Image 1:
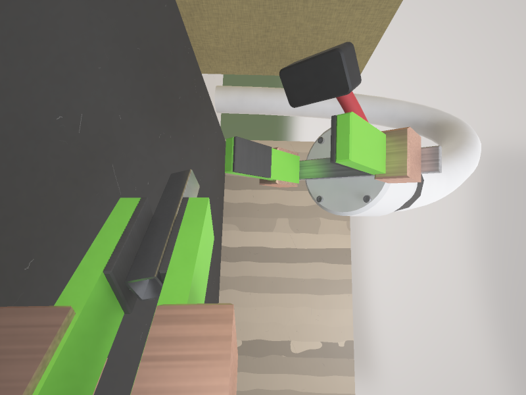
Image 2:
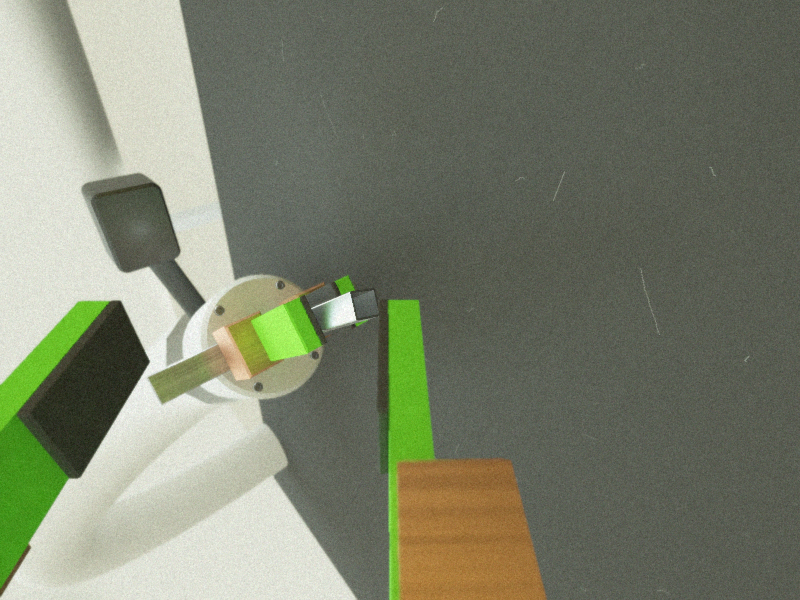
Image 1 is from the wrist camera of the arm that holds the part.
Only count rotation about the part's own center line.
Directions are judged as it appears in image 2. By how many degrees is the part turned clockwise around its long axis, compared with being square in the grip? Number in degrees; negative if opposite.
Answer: 14.8
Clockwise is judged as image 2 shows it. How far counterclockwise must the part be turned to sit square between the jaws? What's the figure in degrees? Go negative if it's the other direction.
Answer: 14.8
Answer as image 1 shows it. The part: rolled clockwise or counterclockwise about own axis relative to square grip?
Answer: counterclockwise
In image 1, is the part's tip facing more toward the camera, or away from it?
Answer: away
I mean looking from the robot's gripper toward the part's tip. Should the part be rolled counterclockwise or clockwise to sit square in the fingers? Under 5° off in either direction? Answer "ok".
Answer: clockwise
